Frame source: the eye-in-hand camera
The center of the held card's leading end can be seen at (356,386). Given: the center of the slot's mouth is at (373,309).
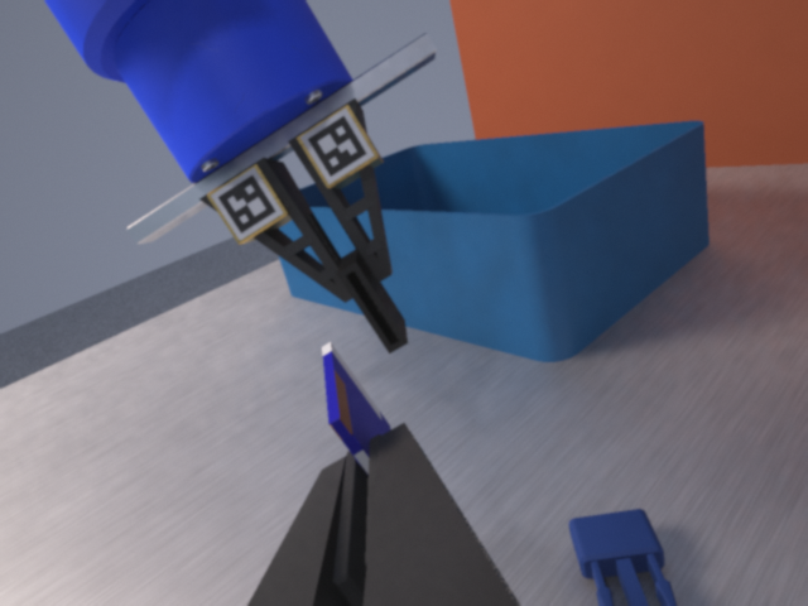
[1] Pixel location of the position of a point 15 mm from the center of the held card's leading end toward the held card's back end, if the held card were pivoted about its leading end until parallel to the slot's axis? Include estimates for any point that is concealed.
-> (353,419)

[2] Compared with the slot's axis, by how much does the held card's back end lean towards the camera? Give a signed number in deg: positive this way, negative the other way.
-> -2

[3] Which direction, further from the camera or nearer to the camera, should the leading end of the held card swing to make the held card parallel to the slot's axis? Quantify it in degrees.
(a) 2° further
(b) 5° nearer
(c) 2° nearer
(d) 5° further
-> a

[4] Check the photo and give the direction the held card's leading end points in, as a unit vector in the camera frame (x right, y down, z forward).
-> [-0.15, -0.30, 0.94]

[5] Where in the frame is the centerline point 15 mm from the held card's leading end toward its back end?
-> (363,421)

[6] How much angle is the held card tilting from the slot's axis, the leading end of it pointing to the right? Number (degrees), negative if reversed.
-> -7

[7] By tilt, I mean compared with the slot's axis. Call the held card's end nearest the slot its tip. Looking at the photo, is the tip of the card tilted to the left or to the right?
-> To the left.

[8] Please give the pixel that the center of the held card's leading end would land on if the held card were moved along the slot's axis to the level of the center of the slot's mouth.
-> (362,323)

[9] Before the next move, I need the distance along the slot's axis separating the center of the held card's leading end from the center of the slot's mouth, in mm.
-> 44

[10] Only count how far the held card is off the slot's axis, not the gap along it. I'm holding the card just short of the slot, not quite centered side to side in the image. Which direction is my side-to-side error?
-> Leftward.

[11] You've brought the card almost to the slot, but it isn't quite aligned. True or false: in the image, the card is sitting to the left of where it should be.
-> True

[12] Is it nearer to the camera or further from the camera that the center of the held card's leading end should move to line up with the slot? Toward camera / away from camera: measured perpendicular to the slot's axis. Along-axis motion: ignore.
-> nearer

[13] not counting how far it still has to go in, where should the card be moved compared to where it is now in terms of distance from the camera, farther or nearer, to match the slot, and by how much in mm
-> nearer, 4 mm
